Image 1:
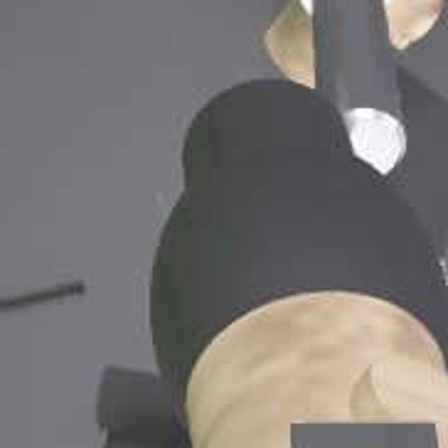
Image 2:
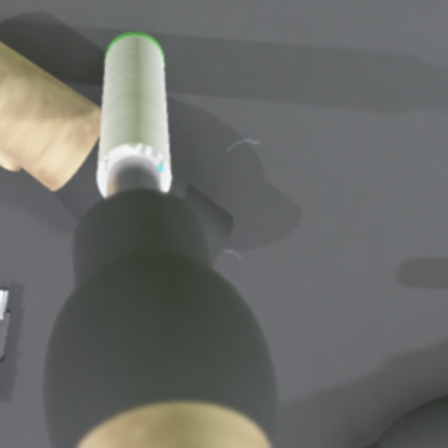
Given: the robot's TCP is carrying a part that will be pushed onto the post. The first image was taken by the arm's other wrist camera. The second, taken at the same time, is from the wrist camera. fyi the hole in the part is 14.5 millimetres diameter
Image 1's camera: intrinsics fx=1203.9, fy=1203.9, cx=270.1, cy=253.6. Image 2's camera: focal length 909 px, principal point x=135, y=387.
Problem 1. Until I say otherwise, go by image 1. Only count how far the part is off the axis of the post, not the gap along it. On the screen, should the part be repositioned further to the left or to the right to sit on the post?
It should be repositioned further to the right.
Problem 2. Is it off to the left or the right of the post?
left
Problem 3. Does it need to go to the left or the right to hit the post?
right
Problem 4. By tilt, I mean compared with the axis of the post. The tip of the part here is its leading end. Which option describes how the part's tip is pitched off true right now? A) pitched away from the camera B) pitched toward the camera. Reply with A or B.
A
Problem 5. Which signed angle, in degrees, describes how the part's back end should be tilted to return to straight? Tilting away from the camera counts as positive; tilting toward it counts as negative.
+4°
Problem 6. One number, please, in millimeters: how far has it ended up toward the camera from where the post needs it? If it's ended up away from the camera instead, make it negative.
+1.8 mm
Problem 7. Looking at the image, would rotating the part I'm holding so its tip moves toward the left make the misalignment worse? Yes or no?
Yes
